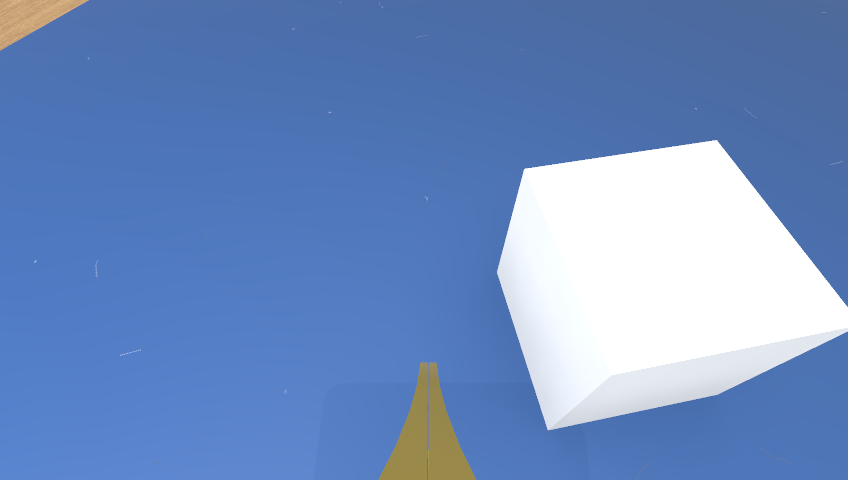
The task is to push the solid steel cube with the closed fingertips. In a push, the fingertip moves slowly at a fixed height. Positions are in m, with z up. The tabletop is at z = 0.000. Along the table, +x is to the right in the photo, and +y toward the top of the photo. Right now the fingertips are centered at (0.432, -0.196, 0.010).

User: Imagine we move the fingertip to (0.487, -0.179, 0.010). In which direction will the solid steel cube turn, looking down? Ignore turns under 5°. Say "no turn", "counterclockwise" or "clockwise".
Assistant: no turn

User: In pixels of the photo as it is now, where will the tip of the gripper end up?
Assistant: (594, 321)

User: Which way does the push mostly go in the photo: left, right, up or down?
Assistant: right

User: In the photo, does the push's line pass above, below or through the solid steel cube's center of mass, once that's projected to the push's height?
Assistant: Through it
